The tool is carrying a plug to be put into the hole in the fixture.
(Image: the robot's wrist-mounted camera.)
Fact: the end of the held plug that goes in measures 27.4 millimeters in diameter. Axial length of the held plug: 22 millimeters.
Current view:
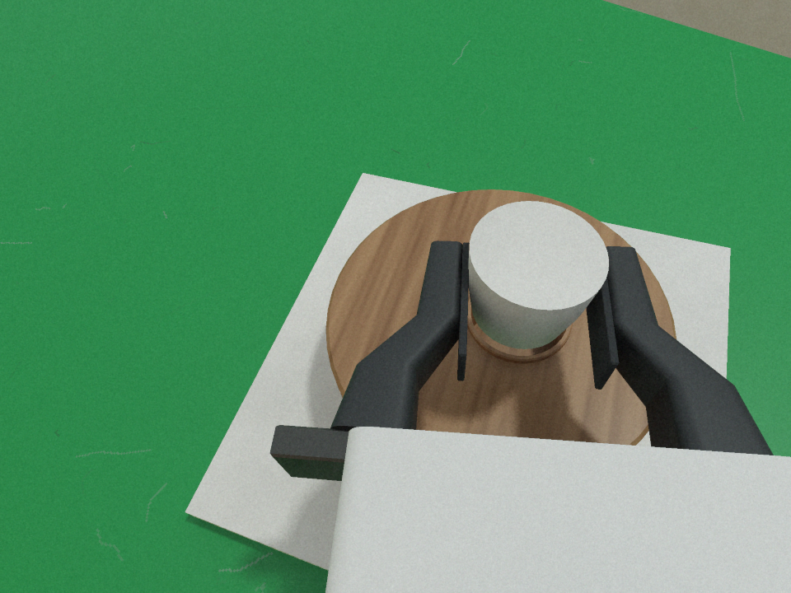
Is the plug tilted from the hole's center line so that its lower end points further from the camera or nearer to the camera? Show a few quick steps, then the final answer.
If it were straight, the plug would be seen about 32° from end-on
It's seen about 34° from end-on
Its top leans 34 - 32 = 2° further from the camera, so its lower end points nearer to the camera
Final answer: nearer
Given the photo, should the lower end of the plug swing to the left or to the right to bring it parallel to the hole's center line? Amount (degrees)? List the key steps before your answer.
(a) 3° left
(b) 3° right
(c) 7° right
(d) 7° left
Lower end at (518, 307)
20 mm back along its center line: (536, 257)
If it were straight, that would be at (530, 258)
The difference has a component of 5.7 px to the right
At about 4.81 px/mm, that's 5.7 / 4.81 = 1.2 mm
Its top leans asin(1.2 / 20) = 3° that way, so its lower end points to the left
Final answer: b
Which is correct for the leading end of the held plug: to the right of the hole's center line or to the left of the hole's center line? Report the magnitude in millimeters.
left, 0.4 mm
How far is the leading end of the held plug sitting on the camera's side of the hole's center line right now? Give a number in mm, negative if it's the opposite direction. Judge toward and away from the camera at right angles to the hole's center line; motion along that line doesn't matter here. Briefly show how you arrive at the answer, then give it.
Lower end at (518, 307), hole at (519, 312)
Gap along the axis ≈ 22.2 mm
Pushed straight in, it lands at (508, 348)
Its miss has a component of 37.2 px nearer to the camera
Scale that way ≈ 3.03 px/mm
Offset = 37.2 / 3.03 = 12.3 mm
Final answer: 12.3
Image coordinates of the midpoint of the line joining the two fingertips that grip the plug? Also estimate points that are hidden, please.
(527, 260)
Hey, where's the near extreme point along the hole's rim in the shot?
(509, 354)
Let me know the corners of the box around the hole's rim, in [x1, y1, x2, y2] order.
[471, 273, 568, 355]
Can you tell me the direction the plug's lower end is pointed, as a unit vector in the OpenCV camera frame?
[0.00, 0.55, 0.83]
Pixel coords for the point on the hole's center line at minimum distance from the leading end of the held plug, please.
(529, 268)
